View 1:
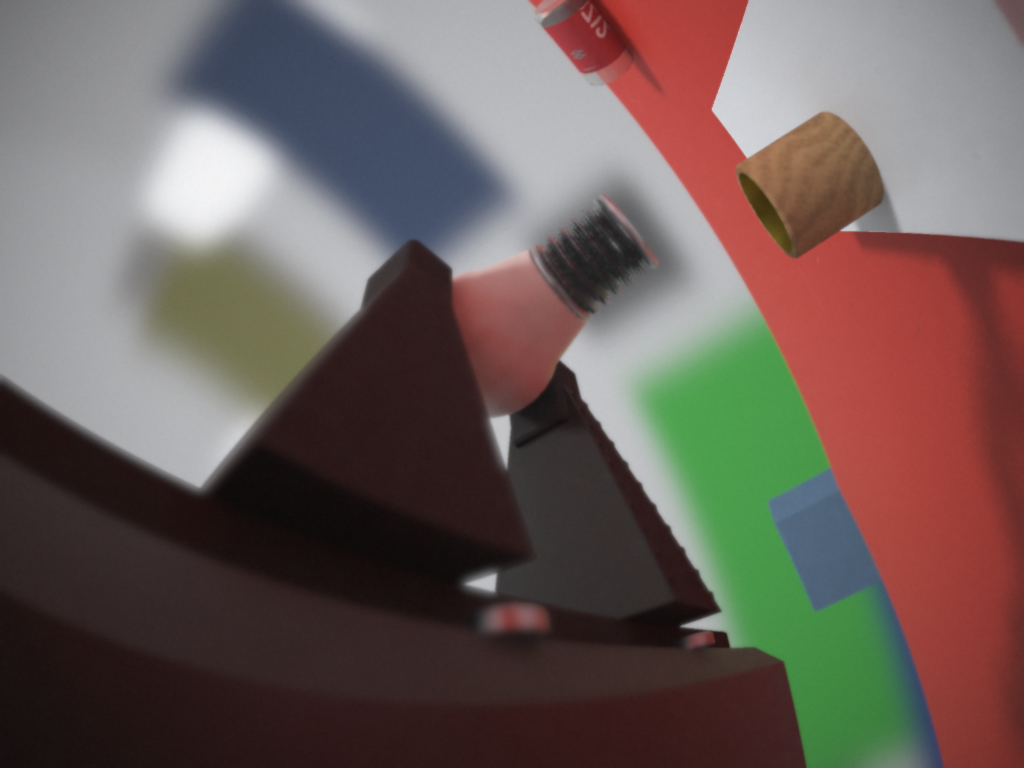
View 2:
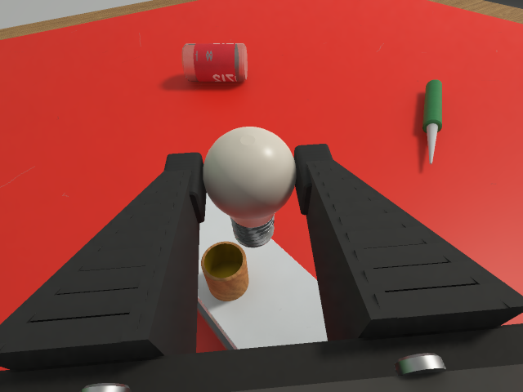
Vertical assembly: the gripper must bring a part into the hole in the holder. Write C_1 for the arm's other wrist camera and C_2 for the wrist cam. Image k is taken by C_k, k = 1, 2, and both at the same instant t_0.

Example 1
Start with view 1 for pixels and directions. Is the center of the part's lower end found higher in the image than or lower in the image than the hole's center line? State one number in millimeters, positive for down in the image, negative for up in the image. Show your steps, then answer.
Leading end at [631, 228], hole at [765, 212]
Gap along the axis ≈ 20.1 mm
Pushed straight in, it lands at [742, 156]
Its miss has a component of 60.2 px up in the image
Scale that way ≈ 6.64 px/mm
Offset = 60.2 / 6.64 = 9.1 mm
Answer: -9.1
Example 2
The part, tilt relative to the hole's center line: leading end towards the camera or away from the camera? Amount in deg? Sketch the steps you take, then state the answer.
Leading end at [631, 228]
30 mm back along its center line: [480, 347]
If it were straight, that would be at [479, 335]
The difference has a component of 7.0 px towards the camera
At about 2.69 px/mm, that's 7.0 / 2.69 = 2.6 mm
Its rear end leans asin(2.6 / 30) = 5° that way, so its leading end points away from the camera
Answer: away, 5°
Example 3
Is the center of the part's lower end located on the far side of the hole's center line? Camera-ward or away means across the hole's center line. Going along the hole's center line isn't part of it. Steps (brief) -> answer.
View 1: leading end at [631, 228], hole at [765, 212]
View 2: leading end at [253, 230], hole at [223, 259]
Let g be the gap along the axis, d the offset away from view 1's camera, and s the offset downward in view 1
s ≈ -9.1 mm
In view 1 it looks 17.7 mm out along the axis: 0.98 g + 0.21 d + 0.01 s = 17.7
In view 2 it looks 7.0 mm out along the axis: 0.51 g + 0.77 d - 0.37 s = 7.0
Solving: g = 20.0 mm, d = -8.5 mm
Answer: no
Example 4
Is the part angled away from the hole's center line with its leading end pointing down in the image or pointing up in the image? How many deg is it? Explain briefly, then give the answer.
Leading end at [631, 228]
30 mm back along its center line: [480, 347]
If it were straight, that would be at [479, 335]
The difference has a component of 11.2 px down in the image
At about 6.12 px/mm, that's 11.2 / 6.12 = 1.8 mm
Its rear end leans asin(1.8 / 30) = 3° that way, so its leading end points up in the image
Answer: up, 3°
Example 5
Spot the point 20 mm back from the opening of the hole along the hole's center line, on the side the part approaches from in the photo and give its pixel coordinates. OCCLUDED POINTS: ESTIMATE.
[667, 276]
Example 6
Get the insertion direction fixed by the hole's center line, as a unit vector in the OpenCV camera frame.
[0.75, -0.48, -0.45]
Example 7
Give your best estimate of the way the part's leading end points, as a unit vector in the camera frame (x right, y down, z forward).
[0.74, -0.56, -0.37]
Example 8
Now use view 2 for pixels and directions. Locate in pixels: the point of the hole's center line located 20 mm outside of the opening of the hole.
[216, 230]
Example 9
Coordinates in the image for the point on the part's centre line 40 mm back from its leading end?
[247, 142]
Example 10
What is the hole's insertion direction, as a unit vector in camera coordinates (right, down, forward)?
[0.02, 0.67, 0.74]
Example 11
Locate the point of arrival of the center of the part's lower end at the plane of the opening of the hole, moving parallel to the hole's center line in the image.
[255, 260]
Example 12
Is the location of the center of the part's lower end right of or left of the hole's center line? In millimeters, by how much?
right, 12.3 mm
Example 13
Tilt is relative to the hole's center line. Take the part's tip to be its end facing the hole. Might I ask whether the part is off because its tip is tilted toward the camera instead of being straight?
No
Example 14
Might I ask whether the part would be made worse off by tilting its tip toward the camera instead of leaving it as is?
No
